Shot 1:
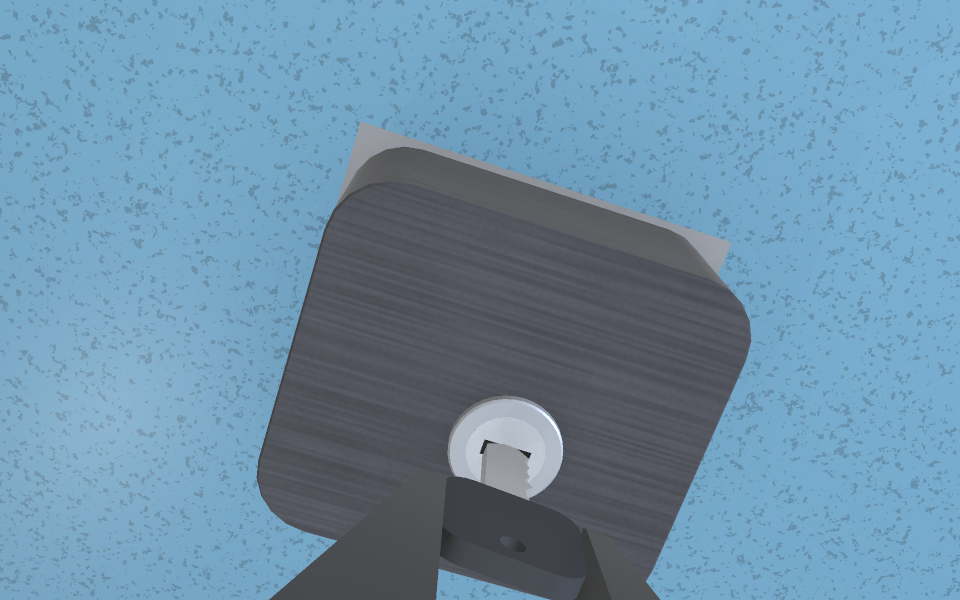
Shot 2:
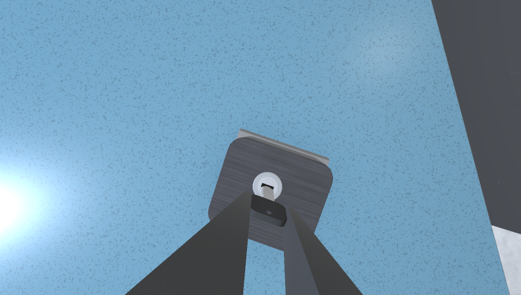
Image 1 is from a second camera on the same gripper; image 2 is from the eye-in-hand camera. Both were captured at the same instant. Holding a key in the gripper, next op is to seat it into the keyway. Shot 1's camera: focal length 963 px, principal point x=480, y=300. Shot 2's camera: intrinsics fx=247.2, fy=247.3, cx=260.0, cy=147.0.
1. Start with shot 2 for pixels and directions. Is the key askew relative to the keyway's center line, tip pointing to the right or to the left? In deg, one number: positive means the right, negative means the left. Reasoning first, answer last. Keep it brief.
Tip at x=266, y=188
30 mm back along its center line: x=266, y=205
If it were straight, that would be at x=265, y=199
The difference has a component of 1.8 px to the right
At about 1.67 px/mm, that's 1.8 / 1.67 = 1.1 mm
Its rear end leans asin(1.1 / 30) = 2° that way, so its tip points to the left
So: -2
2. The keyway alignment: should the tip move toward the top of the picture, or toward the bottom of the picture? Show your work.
Tip at x=266, y=188, keyway at x=267, y=186
Gap along the axis ≈ 1.4 mm
Pushed straight in, it lands at x=267, y=187
Its miss has a component of 1.0 px toward the bottom of the picture
Scale that way ≈ 1.36 px/mm
Offset = 1.0 / 1.36 = 0.7 mm
So: up
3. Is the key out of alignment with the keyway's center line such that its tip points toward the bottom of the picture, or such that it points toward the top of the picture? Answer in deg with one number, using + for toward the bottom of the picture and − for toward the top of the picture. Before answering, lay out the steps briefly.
Tip at x=266, y=188
30 mm back along its center line: x=266, y=205
If it were straight, that would be at x=265, y=199
The difference has a component of 6.1 px toward the bottom of the picture
At about 1.64 px/mm, that's 6.1 / 1.64 = 3.7 mm
Its rear end leans asin(3.7 / 30) = 7° that way, so its tip points toward the top of the picture
So: -7
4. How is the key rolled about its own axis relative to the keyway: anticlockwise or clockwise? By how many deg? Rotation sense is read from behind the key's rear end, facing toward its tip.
3° clockwise
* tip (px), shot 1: x=507, y=452
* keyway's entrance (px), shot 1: x=505, y=453
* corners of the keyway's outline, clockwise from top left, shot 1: x=484, y=439, x=531, y=452, x=526, y=466, x=479, y=453
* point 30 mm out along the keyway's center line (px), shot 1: x=512, y=541
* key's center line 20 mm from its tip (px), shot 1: x=507, y=495
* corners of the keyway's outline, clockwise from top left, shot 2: x=262, y=182, x=274, y=186, x=272, y=190, x=260, y=186
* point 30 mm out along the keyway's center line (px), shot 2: x=265, y=198
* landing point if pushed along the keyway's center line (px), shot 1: x=507, y=449
